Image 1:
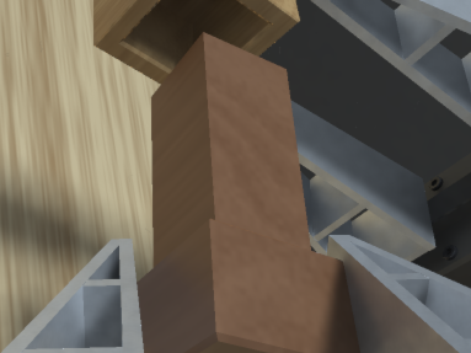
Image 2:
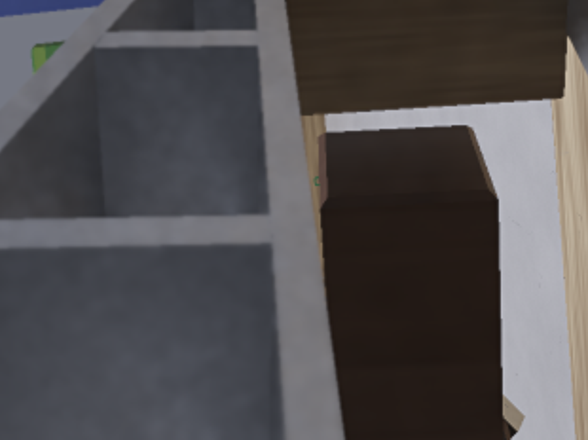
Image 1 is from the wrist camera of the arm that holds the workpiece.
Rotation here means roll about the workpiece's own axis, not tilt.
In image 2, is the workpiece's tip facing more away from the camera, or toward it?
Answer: toward

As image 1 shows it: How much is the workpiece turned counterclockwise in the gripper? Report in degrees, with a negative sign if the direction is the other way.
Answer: -28

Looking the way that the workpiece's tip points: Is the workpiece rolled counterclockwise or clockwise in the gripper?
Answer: clockwise
